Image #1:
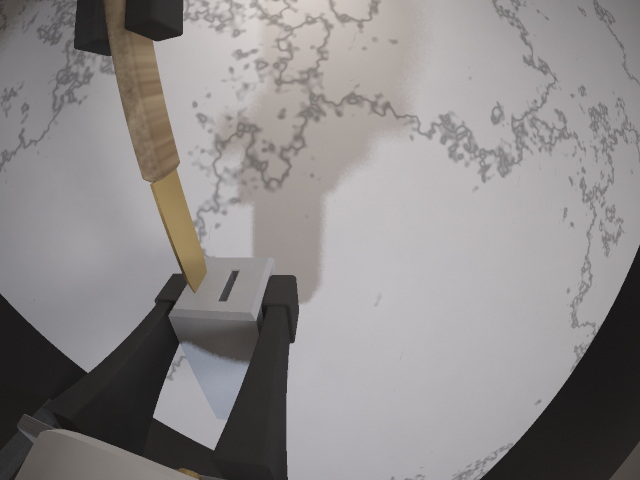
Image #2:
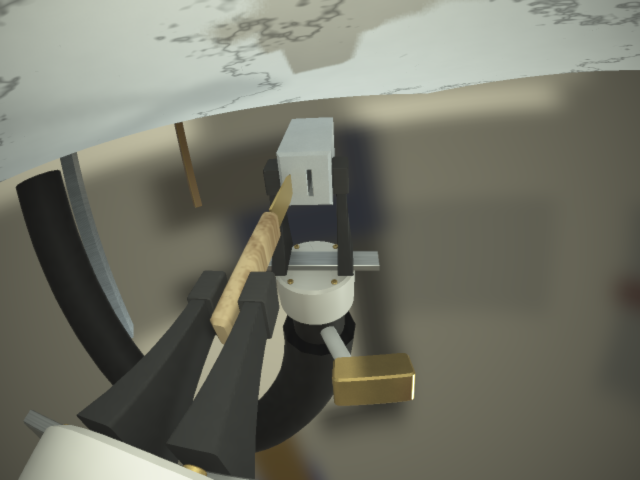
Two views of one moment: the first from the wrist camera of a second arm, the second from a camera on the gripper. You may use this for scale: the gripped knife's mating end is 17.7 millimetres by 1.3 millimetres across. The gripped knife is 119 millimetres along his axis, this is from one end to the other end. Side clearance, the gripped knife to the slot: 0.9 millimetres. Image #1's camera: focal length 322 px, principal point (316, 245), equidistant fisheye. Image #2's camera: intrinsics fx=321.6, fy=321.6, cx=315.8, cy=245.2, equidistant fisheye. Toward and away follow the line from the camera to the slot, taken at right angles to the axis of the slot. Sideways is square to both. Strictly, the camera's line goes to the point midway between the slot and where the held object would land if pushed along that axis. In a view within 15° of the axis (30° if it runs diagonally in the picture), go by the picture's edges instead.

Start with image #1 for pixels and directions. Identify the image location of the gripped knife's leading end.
(200, 282)

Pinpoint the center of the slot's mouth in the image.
(229, 284)

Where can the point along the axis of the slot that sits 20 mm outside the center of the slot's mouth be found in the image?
(219, 239)

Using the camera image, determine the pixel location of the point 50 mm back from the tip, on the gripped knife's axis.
(159, 161)

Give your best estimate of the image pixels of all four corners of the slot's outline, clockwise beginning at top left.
(231, 270), (239, 270), (225, 300), (217, 300)

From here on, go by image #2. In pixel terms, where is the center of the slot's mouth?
(309, 183)

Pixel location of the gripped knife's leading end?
(291, 183)

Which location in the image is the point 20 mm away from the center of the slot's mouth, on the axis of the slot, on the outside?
(307, 199)

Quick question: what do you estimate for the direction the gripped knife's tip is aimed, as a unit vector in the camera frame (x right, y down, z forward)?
[0.16, -0.63, 0.76]

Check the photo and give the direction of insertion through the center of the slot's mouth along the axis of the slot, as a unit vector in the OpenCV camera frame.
[0.07, -0.63, 0.77]

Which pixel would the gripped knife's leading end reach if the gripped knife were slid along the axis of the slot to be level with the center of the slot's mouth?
(291, 183)

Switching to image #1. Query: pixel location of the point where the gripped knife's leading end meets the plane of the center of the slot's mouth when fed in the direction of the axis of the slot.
(201, 283)

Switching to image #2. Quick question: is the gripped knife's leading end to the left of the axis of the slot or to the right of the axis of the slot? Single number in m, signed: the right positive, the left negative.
-0.0118

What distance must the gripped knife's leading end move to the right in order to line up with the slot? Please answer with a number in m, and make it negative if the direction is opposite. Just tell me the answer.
0.0118

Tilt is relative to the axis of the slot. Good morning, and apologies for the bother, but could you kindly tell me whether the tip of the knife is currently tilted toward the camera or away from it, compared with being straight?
Toward

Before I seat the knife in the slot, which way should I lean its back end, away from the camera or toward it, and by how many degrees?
Toward the camera, by 1.6 degrees.

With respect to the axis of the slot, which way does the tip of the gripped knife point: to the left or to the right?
right

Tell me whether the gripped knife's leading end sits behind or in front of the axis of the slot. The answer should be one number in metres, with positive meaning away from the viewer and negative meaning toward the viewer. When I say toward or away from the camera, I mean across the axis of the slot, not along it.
0.0029

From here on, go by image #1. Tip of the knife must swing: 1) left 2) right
1

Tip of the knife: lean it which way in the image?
Left
